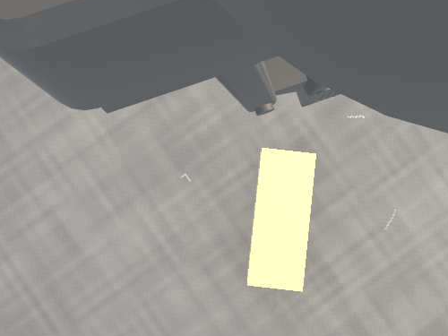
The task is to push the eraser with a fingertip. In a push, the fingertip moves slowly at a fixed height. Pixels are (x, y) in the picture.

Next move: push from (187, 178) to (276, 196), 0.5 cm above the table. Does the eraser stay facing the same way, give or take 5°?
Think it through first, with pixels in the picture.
In the picture, it goes mostly right.
The center of mass is at (280, 219).
The push's line passes above the center of mass.
Pushing right, above the center of mass, turns it clockwise.
Answer: No
